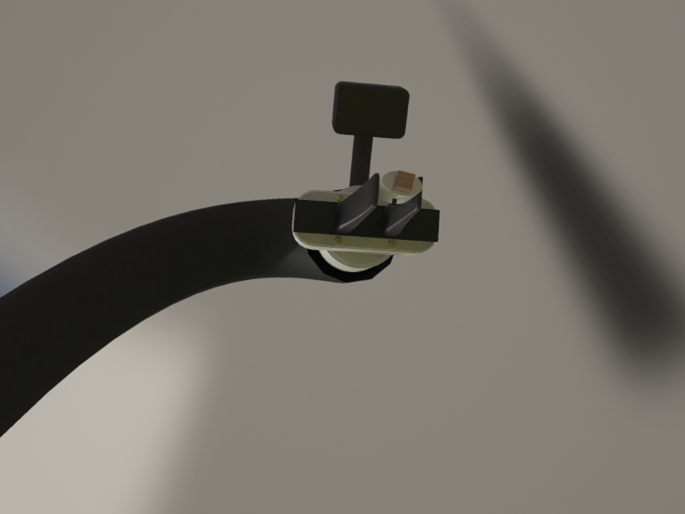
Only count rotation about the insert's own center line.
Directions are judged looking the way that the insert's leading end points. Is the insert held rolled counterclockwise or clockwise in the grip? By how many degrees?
Counterclockwise, 9.3°
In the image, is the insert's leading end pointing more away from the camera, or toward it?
Toward
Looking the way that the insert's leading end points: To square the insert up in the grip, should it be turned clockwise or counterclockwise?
Clockwise
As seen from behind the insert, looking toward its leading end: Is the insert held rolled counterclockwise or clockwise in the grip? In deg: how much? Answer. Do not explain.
Counterclockwise, 9.3°
